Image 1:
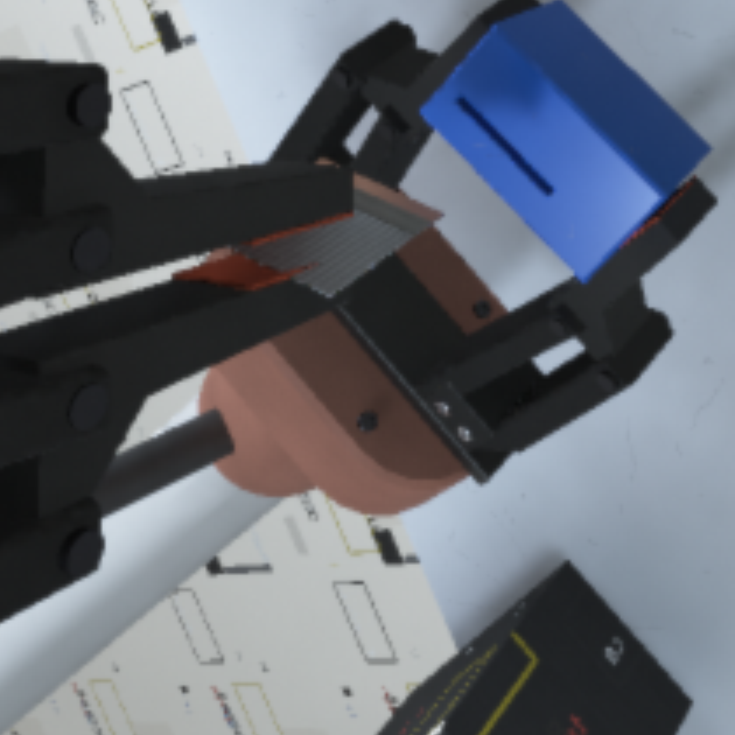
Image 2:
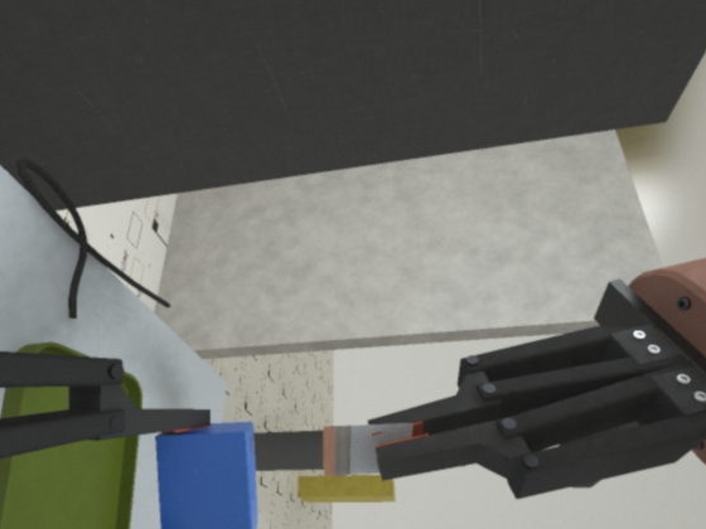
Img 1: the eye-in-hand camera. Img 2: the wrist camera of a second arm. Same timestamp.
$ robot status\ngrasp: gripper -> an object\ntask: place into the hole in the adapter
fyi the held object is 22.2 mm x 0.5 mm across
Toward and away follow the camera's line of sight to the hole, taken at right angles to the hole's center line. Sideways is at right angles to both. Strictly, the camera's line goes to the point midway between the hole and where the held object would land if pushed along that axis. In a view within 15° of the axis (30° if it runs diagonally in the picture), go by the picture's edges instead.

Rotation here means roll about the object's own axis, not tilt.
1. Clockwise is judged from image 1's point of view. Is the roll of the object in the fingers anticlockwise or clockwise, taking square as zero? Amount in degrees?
clockwise, 20°

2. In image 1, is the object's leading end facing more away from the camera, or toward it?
away

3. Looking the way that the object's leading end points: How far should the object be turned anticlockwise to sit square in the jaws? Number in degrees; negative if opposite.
20

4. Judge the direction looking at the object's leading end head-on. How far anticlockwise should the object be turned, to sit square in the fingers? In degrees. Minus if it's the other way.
-20
